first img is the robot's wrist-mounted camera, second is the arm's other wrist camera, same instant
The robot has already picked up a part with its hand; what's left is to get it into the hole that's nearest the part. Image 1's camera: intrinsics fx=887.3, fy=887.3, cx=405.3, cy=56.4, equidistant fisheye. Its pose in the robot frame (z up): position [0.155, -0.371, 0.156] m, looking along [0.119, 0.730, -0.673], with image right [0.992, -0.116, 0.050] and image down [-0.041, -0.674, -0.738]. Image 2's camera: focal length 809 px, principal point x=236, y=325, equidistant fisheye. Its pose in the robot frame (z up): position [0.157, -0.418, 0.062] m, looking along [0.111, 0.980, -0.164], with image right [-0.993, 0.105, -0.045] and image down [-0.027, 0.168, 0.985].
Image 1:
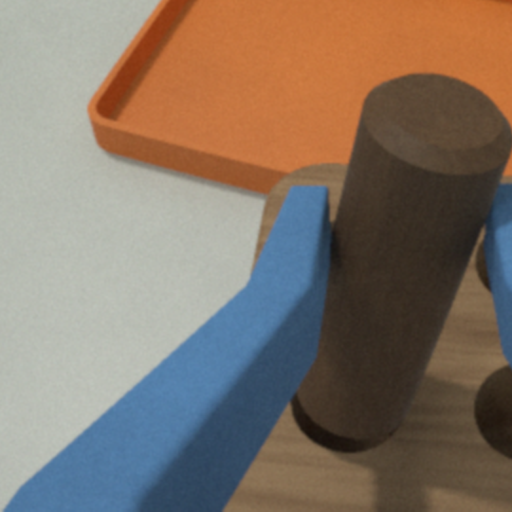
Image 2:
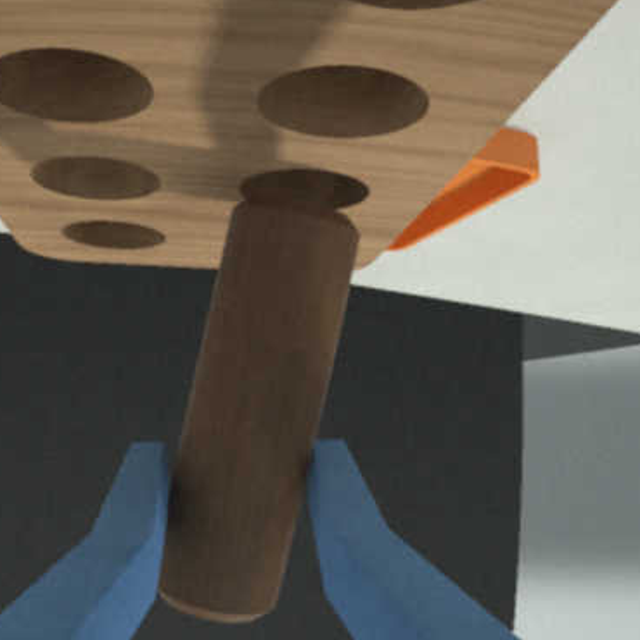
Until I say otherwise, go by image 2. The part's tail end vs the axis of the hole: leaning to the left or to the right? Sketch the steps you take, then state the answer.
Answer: Tip at x=299, y=208
50 mm back along its center line: x=222, y=552
If it were straight, that would be at x=285, y=572
The difference has a component of 66.9 px to the left
At about 7.28 px/mm, that's 66.9 / 7.28 = 9.2 mm
Its tail end leans asin(9.2 / 50) = 11° that way, so its tip points to the right
Answer: left
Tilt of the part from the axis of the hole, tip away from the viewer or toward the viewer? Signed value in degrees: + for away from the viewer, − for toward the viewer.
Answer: -9
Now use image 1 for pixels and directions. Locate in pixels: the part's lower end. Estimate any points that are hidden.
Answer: x=352, y=397
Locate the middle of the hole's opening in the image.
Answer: x=348, y=400
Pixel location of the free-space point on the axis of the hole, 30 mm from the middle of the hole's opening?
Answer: x=347, y=304
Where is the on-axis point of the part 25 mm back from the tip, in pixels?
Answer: x=384, y=296
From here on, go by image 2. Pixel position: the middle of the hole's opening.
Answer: x=304, y=191
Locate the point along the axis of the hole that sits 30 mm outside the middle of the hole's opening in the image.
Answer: x=297, y=404
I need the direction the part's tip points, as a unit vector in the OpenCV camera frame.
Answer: [0.22, -0.98, 0.00]
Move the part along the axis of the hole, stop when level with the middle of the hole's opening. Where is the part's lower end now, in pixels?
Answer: x=299, y=190
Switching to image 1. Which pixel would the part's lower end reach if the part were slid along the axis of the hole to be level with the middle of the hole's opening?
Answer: x=352, y=404
